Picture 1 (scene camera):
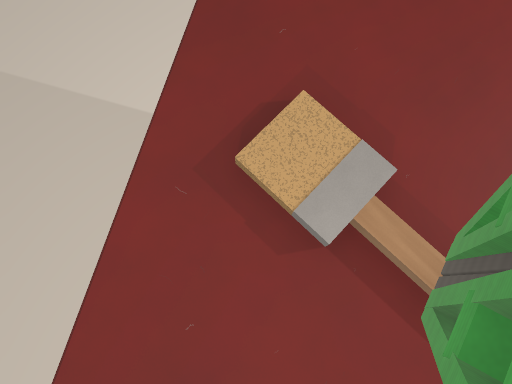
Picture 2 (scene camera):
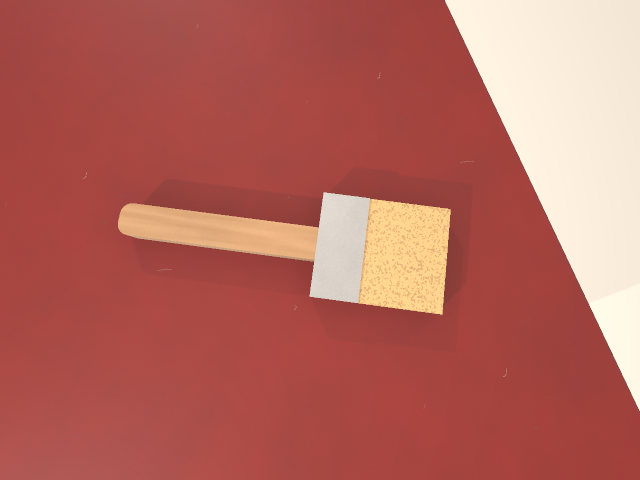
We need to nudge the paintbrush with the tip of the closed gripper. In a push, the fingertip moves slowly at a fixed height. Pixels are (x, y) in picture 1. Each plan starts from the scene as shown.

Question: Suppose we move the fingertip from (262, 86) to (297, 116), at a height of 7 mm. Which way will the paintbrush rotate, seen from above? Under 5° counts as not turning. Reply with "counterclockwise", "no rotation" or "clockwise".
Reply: no rotation

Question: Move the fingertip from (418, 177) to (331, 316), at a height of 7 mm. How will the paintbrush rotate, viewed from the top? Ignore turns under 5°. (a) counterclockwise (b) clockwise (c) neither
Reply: b

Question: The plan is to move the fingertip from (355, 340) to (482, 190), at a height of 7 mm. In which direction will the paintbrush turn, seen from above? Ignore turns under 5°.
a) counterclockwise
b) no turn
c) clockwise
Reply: a

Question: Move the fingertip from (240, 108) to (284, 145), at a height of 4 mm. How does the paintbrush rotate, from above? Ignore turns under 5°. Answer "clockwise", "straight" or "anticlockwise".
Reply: straight
